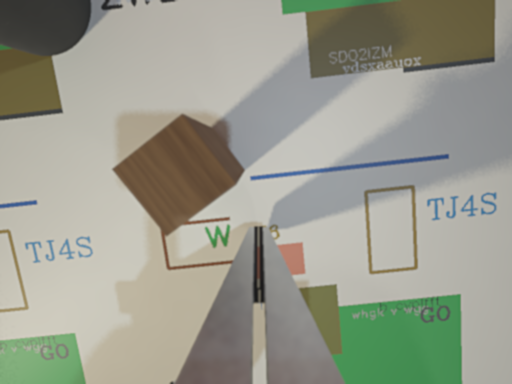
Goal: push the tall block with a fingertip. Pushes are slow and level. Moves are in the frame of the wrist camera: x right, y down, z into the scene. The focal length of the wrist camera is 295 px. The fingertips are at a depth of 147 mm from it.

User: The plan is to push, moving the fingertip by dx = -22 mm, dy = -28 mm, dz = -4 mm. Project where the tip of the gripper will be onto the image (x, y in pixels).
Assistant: [214, 178]

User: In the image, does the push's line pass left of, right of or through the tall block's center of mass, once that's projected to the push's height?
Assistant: Through it

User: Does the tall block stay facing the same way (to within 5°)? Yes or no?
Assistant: Yes
